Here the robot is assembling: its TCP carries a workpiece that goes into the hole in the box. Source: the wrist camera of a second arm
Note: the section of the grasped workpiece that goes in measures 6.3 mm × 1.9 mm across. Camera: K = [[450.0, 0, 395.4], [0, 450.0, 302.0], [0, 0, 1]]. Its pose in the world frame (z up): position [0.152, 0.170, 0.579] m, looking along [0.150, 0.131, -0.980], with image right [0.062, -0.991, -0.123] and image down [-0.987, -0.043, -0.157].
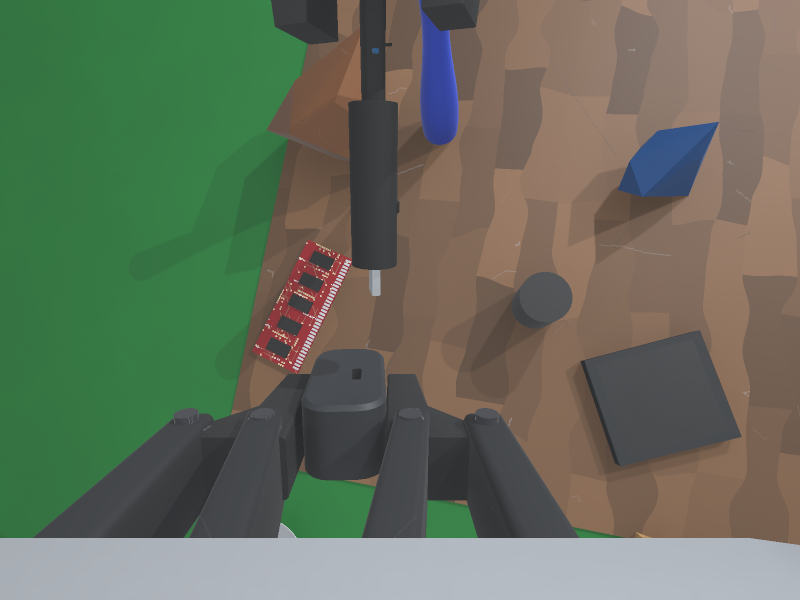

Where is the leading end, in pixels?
[374, 292]
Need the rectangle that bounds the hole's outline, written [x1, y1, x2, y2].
[350, 368, 361, 379]
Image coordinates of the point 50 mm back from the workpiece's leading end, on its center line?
[372, 45]
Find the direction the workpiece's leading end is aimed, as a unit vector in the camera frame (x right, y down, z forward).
[-0.01, 0.95, 0.30]
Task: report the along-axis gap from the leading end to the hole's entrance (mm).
20.0 mm
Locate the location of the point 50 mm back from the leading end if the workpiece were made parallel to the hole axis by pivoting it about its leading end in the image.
[372, 50]
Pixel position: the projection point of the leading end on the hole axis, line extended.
[354, 291]
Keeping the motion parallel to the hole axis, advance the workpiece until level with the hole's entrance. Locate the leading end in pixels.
[375, 374]
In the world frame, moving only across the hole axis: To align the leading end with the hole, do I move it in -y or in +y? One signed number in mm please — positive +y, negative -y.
4.6
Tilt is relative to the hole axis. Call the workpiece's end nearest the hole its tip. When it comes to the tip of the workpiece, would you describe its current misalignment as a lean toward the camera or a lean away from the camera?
Away
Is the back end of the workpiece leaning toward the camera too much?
Yes
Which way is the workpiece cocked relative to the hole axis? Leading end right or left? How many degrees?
0 degrees
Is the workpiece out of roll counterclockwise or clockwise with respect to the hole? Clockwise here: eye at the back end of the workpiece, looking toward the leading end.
Counterclockwise
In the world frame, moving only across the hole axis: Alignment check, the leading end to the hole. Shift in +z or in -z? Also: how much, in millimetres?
+z, 0.2 mm
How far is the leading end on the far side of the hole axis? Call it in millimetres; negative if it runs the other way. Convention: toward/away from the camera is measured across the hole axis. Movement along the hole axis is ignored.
-0.8
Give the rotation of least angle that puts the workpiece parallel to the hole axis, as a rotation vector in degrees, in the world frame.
[0, 4, 1]
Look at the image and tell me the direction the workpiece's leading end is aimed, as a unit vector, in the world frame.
[-0.90, 0.00, -0.44]
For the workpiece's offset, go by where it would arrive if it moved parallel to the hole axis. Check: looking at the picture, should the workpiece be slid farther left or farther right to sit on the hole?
Farther left
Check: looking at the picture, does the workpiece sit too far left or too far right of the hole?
Too far right
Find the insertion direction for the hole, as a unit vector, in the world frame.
[-0.93, -0.01, -0.37]
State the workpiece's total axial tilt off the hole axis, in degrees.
4 degrees
